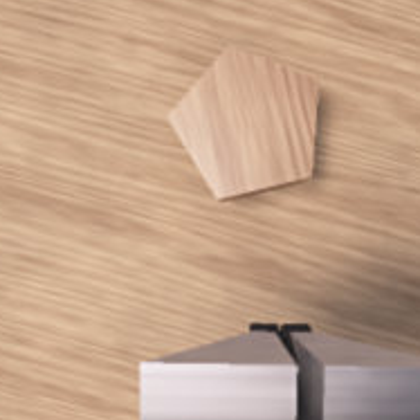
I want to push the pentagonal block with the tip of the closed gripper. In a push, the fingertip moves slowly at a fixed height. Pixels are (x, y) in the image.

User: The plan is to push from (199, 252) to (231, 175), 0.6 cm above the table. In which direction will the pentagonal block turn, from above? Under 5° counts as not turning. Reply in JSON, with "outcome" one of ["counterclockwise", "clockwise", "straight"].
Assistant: {"outcome": "straight"}
